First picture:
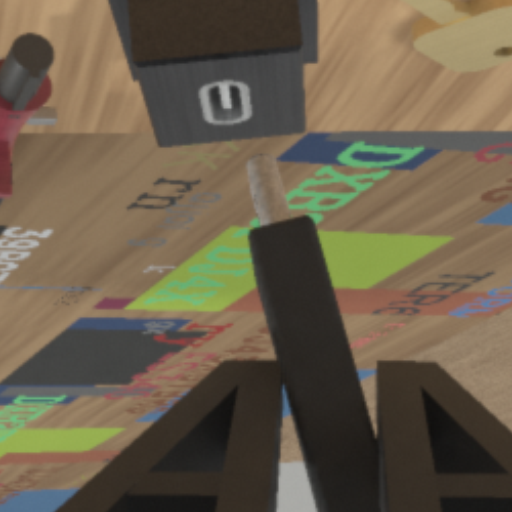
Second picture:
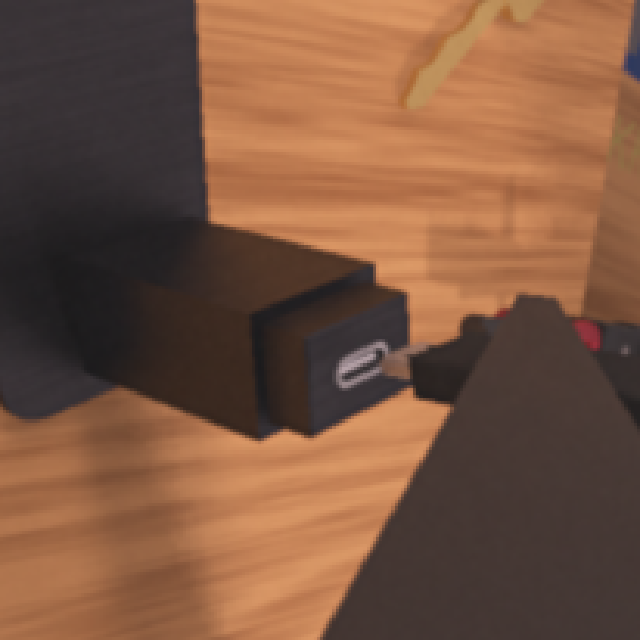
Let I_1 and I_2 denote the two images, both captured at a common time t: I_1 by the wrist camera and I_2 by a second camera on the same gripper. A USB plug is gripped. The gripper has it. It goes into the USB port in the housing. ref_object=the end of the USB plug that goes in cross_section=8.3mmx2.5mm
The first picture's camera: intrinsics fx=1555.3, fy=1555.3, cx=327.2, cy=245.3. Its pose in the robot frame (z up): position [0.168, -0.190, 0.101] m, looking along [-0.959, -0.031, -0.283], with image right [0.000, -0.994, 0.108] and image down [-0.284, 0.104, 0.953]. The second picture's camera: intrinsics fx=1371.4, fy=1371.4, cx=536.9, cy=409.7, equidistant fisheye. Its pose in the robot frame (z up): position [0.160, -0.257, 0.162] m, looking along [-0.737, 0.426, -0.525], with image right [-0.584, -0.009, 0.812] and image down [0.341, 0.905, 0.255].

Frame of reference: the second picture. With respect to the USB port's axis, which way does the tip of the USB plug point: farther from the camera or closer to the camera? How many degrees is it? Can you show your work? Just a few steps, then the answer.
If it were straight, the USB plug would be seen about 52° from end-on
It's seen about 44° from end-on
Its back end leans 52 - 44 = 8° closer to the camera, so its tip points farther from the camera
=> Farther, 8 degrees
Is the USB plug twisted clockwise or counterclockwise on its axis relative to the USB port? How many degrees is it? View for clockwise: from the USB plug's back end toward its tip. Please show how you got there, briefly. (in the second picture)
Across its tip, its midline runs from (401, 348) to (404, 366)
Matched to the USB port, that would run from (401, 348) to (404, 366)
So it's rolled about 0°
=> 0 degrees
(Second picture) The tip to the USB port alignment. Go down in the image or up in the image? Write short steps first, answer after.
Tip at (403, 357), USB port at (362, 364)
Gap along the axis ≈ 6.7 mm
Pushed straight in, it lands at (364, 345)
Its miss has a component of 18.6 px up in the image
Scale that way ≈ 7.72 px/mm
Offset = 18.6 / 7.72 = 2.4 mm
=> Down
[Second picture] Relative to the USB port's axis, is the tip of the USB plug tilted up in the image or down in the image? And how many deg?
Down, 5 degrees
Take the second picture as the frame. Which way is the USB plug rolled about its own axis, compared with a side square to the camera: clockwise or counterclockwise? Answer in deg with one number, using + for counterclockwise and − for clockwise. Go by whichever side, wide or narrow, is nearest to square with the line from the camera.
+25
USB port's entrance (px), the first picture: (225, 102)
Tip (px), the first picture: (262, 173)
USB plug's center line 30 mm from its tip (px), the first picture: (353, 502)
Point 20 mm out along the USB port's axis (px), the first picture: (247, 322)
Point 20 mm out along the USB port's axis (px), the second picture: (484, 403)
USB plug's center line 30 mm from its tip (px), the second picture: (586, 389)
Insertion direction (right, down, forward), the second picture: [-0.81, -0.26, 0.53]
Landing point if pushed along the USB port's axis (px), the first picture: (254, 101)
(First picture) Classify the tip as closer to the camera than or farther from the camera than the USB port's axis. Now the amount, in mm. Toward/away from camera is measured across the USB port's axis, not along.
Farther, 0.4 mm
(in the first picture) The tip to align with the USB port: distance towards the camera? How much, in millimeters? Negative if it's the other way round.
+0.4
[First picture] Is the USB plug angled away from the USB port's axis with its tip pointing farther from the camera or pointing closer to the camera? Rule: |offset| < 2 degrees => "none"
Farther
